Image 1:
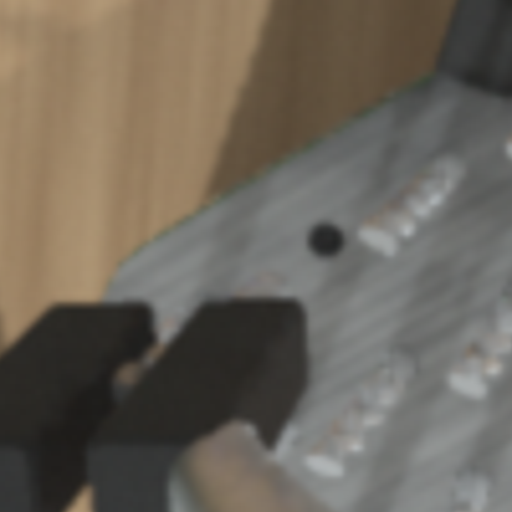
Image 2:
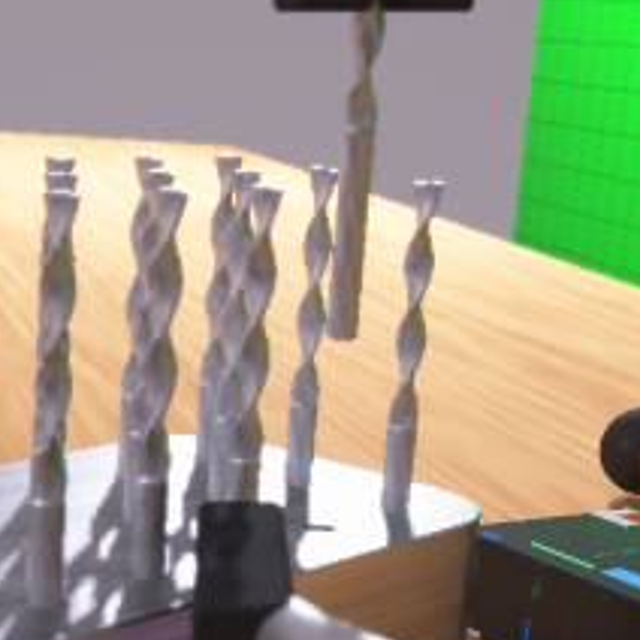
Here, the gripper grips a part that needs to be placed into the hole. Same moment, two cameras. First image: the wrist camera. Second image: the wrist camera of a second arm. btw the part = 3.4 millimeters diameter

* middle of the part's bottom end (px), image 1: [270, 290]
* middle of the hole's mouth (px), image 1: [325, 240]
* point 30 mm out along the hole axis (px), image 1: [254, 304]
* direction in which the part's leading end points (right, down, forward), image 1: [0.03, -0.17, 0.98]
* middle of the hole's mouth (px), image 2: [320, 528]
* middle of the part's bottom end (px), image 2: [341, 338]
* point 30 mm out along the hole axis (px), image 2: [345, 251]
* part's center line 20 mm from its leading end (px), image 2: [357, 147]
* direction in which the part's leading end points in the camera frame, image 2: [-0.07, 0.94, 0.34]
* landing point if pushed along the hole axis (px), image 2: [324, 526]
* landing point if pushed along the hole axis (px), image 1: [319, 247]
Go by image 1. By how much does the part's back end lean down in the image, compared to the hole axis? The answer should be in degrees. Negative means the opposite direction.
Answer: -3
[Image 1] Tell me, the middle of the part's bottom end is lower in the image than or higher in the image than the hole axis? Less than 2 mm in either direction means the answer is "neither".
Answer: neither
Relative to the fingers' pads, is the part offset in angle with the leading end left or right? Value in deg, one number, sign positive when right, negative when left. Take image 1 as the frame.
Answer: 2
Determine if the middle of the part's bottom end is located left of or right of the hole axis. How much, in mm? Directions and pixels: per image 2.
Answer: 0.4 mm right
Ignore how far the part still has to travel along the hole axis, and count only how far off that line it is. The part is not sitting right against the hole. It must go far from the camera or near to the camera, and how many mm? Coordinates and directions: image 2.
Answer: Near to the camera, by 0.9 mm.
